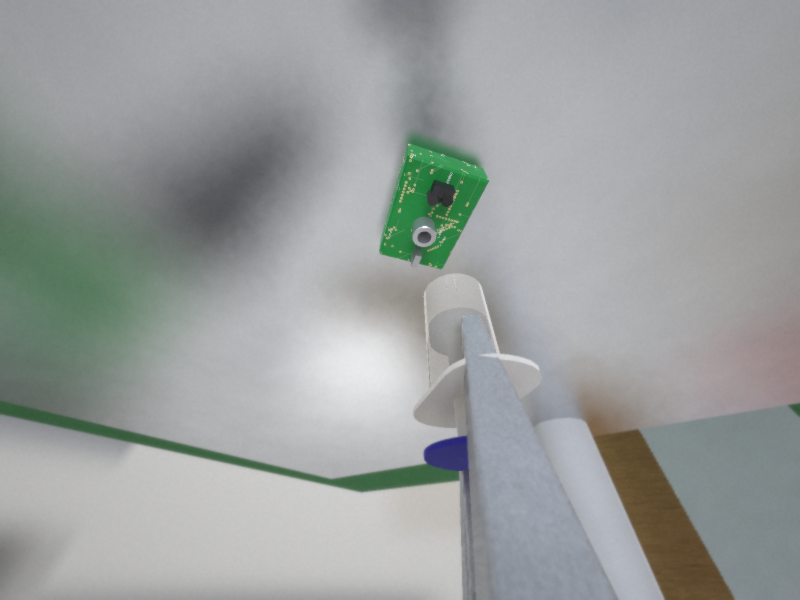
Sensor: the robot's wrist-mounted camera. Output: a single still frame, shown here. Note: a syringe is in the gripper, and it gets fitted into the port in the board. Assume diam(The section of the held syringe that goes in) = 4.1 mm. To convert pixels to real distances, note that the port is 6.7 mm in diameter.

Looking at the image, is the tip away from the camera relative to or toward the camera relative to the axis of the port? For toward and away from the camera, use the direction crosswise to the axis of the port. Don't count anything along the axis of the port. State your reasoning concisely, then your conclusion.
Tip at (449, 277), port at (424, 237)
Gap along the axis ≈ 21.7 mm
Pushed straight in, it lands at (444, 247)
Its miss has a component of 13.0 px away from the camera
Scale that way ≈ 1.73 px/mm
Offset = 13.0 / 1.73 = 7.5 mm
Answer: Away
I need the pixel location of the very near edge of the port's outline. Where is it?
(423, 231)
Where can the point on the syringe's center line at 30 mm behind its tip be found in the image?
(458, 332)
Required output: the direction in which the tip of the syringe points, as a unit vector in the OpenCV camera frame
[0.02, -0.72, 0.69]
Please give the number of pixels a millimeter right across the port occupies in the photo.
2.1
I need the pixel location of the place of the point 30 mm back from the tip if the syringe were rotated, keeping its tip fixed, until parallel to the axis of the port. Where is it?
(458, 332)
